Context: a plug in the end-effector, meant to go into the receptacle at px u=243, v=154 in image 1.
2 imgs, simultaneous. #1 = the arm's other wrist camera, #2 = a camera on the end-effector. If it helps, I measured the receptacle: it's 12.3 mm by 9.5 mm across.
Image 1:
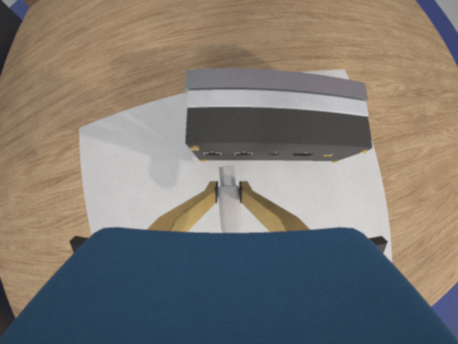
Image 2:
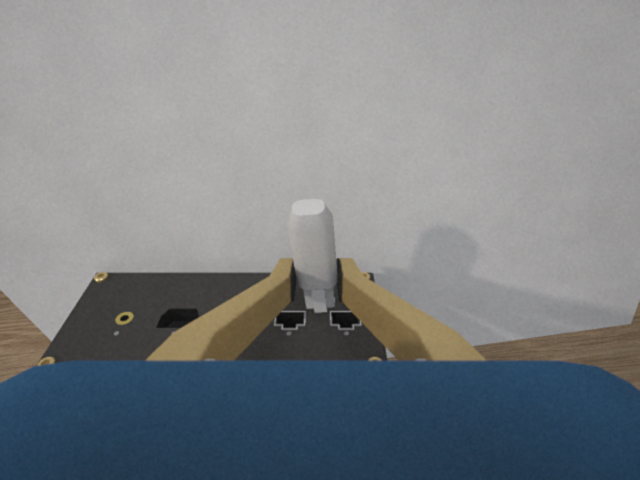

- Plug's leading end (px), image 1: (226, 167)
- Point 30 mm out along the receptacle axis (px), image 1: (243, 192)
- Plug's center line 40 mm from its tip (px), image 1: (230, 219)
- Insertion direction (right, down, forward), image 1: [0.00, -0.99, 0.11]
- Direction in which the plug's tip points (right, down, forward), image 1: [-0.09, -0.97, 0.24]
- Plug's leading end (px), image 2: (320, 301)
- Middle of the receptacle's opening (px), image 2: (290, 318)
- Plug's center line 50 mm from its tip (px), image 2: (308, 211)
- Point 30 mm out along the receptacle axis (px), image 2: (287, 266)
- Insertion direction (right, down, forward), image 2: [0.00, 0.79, 0.61]
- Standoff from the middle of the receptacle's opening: 11 mm
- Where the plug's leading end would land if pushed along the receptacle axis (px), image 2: (320, 318)
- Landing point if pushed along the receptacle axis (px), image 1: (226, 153)
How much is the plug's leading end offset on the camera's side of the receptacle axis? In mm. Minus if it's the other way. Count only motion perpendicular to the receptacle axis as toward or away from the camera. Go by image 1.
1
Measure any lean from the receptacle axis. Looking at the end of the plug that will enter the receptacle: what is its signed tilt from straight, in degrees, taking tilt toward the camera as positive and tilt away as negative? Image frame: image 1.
-7.1°
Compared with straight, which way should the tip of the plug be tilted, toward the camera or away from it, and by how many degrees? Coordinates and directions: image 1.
Toward the camera, 7.1°
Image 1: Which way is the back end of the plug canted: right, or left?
It's canted right.
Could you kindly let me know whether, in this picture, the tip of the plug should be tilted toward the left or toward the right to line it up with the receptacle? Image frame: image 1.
The tip should be tilted toward the right.
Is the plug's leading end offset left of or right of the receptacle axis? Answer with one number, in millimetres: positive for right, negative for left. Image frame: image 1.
-13
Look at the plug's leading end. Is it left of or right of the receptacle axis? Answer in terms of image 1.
Left
